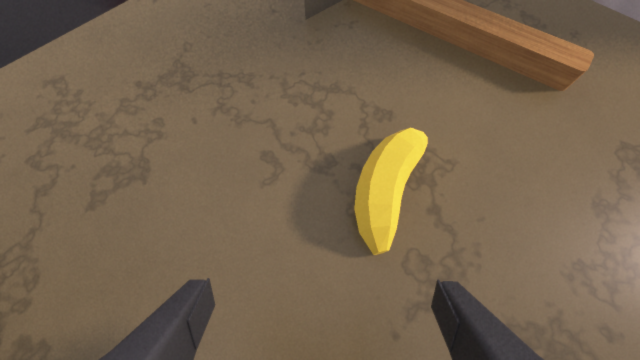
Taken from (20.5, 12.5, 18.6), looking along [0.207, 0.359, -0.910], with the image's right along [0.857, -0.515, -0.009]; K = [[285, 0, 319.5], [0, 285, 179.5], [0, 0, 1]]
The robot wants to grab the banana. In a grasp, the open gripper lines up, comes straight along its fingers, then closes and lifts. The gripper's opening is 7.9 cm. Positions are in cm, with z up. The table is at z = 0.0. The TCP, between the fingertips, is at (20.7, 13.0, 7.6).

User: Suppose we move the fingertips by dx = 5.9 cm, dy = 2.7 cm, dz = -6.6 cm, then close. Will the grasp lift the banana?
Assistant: Yes

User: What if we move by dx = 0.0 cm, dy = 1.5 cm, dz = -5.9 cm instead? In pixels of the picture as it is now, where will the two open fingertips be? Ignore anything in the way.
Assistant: (239, 272) and (378, 273)

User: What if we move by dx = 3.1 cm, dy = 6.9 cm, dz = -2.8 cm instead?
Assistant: (235, 150) and (377, 150)

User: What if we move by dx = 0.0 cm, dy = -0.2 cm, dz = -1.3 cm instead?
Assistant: (226, 299) and (426, 300)
